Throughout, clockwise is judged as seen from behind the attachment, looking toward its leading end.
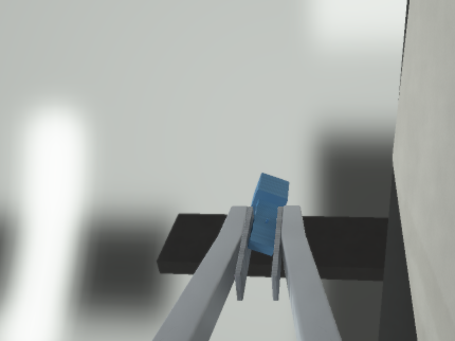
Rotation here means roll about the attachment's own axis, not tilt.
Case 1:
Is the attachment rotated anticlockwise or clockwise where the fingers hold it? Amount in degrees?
clockwise, 21.2 deg
